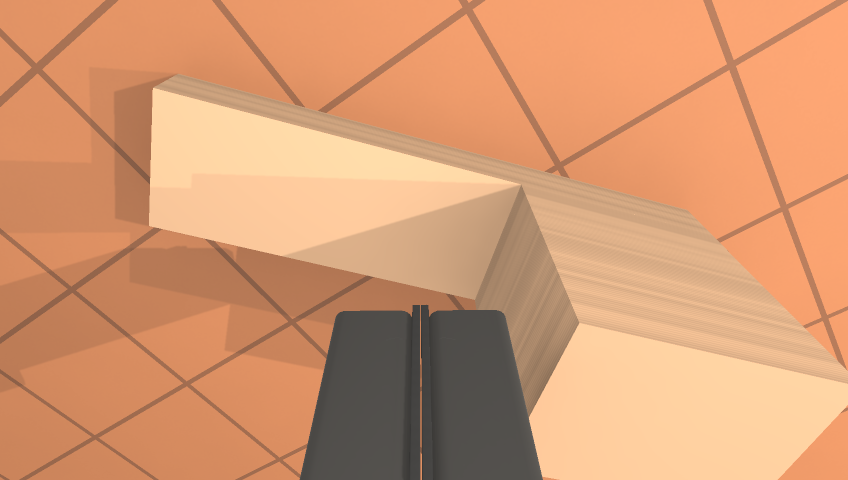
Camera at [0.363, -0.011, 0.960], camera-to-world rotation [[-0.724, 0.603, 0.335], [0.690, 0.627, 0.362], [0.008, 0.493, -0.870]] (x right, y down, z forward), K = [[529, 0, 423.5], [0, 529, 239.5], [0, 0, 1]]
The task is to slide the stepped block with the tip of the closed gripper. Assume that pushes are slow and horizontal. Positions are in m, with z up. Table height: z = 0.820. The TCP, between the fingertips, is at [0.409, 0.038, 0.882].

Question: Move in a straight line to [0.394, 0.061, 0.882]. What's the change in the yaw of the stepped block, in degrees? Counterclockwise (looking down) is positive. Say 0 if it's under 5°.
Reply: 0
